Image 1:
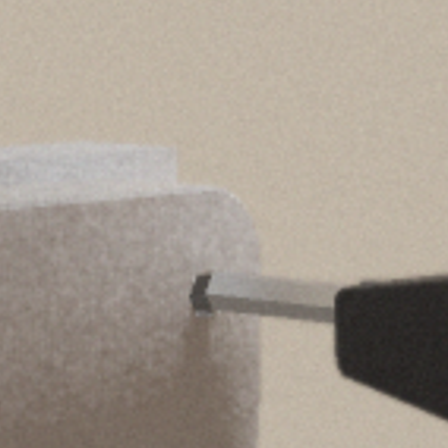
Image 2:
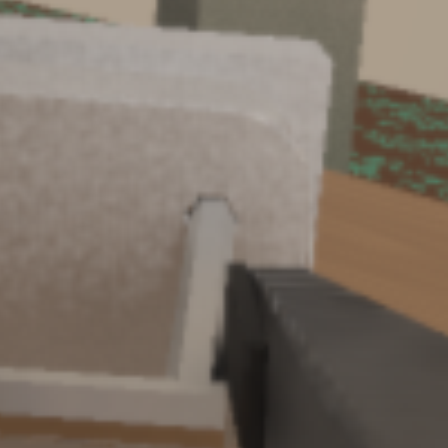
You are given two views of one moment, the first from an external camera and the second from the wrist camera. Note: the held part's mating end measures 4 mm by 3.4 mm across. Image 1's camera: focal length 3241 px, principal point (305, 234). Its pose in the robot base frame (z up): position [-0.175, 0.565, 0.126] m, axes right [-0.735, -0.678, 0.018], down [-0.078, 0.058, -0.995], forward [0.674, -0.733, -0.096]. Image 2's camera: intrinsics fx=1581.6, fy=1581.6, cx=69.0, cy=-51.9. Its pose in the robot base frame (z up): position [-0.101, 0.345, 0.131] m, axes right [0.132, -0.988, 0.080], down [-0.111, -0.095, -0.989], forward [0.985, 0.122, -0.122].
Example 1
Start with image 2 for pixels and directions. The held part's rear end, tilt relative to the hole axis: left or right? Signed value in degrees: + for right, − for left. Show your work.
Tip at (212, 217)
30 mm back along its center line: (200, 334)
If it were straight, that would be at (245, 341)
The difference has a component of 42.0 px left
At about 14.2 px/mm, that's 42.0 / 14.2 = 3.0 mm
Its rear end leans asin(3.0 / 30) = 6° that way, so its tip points right
Final answer: -6
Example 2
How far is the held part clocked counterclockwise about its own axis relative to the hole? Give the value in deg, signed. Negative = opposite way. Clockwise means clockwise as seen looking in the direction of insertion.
+3
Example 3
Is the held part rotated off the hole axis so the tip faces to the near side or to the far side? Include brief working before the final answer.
Tip at (212, 217)
30 mm back along its center line: (200, 334)
If it were straight, that would be at (245, 341)
The difference has a component of 17.1 px to the near side
At about 13.68 px/mm, that's 17.1 / 13.68 = 1.3 mm
Its rear end leans asin(1.3 / 30) = 2° that way, so its tip points to the far side
Final answer: far side
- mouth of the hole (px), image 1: (205, 294)
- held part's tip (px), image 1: (218, 290)
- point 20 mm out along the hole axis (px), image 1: (380, 312)
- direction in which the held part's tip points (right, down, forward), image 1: [-0.75, -0.07, 0.66]
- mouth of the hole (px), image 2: (210, 218)
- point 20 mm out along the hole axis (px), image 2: (230, 293)
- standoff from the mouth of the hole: 1.5 mm
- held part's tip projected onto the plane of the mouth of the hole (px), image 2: (211, 212)
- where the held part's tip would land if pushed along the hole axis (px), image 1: (206, 289)
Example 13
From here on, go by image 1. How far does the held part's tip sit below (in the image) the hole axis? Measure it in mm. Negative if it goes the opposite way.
-0.5
